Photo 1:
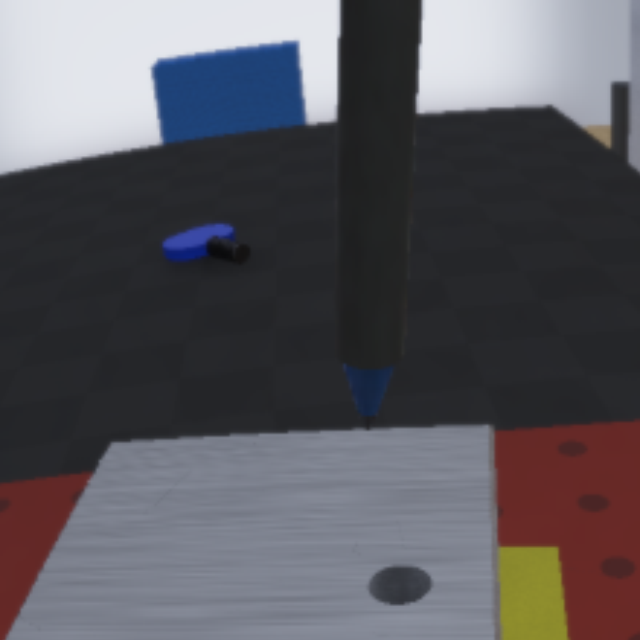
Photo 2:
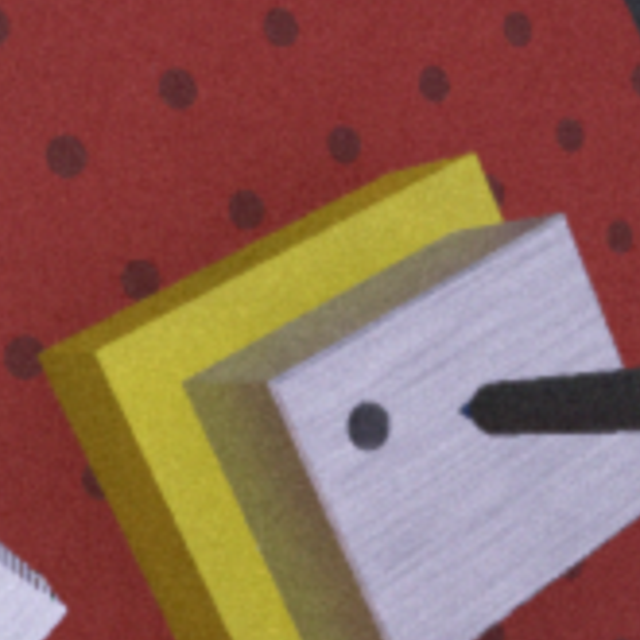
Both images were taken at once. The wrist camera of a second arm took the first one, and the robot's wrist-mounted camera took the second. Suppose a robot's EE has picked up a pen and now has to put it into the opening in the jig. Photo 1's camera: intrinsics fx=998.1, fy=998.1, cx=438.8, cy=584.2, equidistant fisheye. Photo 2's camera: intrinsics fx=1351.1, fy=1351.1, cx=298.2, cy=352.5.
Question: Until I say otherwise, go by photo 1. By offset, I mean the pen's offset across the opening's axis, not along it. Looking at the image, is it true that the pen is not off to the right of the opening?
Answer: Yes

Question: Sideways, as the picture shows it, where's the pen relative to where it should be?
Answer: Too far left

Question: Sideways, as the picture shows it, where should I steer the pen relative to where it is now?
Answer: Further right

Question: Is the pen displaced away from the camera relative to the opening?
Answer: No

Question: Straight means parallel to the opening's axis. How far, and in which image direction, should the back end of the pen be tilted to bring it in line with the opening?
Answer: 5.7° to the left

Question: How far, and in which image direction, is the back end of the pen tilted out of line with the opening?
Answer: 5.7° to the right

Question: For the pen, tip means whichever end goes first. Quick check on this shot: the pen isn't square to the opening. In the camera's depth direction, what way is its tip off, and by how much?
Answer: Away from the camera, 7.4°
